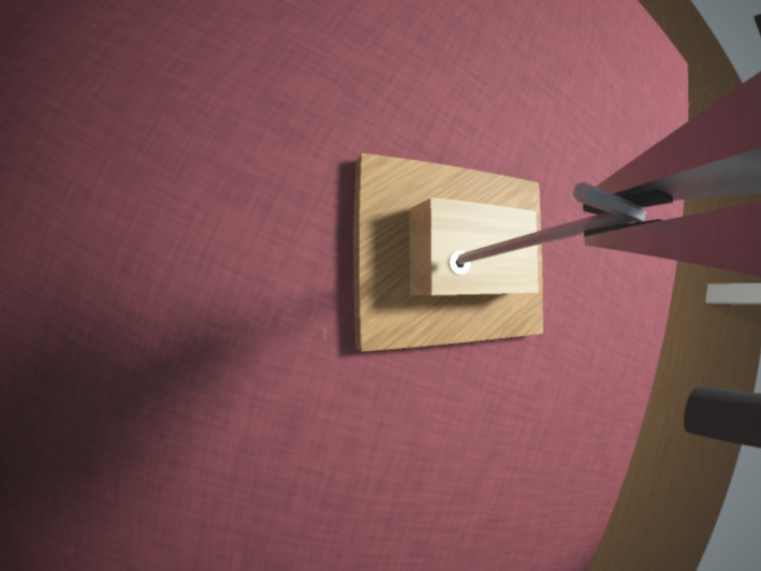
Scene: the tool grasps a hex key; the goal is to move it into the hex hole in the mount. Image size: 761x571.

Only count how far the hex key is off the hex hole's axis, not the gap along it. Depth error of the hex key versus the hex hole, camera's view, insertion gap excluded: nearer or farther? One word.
nearer

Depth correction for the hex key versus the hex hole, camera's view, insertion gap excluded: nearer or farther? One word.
farther

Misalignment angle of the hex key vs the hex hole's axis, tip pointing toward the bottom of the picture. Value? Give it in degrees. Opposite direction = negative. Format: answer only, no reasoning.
4.5

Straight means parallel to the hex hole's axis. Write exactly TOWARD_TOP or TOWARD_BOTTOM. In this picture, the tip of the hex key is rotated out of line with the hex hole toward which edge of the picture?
TOWARD_BOTTOM

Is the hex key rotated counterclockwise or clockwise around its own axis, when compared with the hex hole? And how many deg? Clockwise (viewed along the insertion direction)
Unclear from this view: probably between 25.0° clockwise and 3.0° counterclockwise. A closer look or another angle would help.

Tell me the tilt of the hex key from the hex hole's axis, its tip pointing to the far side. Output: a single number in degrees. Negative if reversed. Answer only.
-7.6

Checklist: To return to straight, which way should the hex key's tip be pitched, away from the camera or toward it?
The tip should be pitched 7.6° away from the camera.

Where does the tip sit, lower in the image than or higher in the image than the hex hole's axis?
higher

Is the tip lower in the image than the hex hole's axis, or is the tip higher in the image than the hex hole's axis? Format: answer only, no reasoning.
higher
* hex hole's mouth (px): (460, 262)
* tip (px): (460, 259)
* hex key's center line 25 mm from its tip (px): (500, 248)
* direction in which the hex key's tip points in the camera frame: [-0.63, 0.10, 0.77]
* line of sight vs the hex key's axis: 39.5°

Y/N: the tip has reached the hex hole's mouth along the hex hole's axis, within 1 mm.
no
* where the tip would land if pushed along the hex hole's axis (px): (451, 260)
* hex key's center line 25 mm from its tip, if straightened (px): (494, 254)
